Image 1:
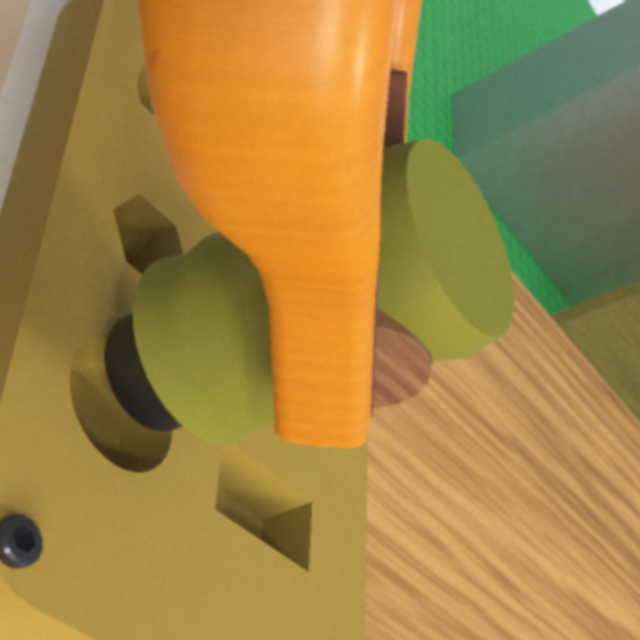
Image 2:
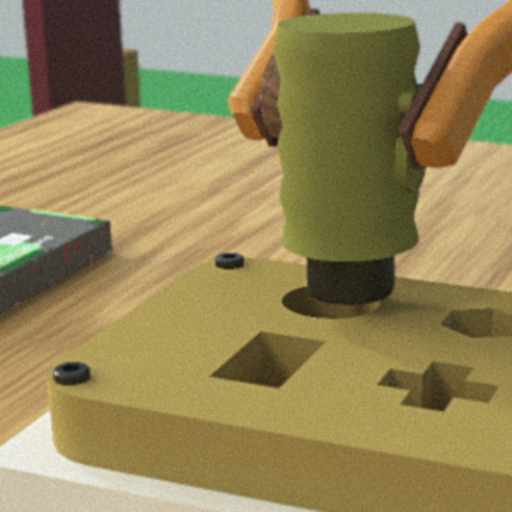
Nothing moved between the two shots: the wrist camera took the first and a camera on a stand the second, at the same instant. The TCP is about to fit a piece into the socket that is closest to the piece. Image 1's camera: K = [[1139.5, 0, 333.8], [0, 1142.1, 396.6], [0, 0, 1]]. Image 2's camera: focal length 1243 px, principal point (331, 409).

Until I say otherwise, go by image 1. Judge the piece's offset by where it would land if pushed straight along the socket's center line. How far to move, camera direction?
3 mm toward the camera.
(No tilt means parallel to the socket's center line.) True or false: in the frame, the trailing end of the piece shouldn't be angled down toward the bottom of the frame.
True
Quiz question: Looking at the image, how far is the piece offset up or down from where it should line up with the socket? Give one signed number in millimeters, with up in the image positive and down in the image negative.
+2 mm
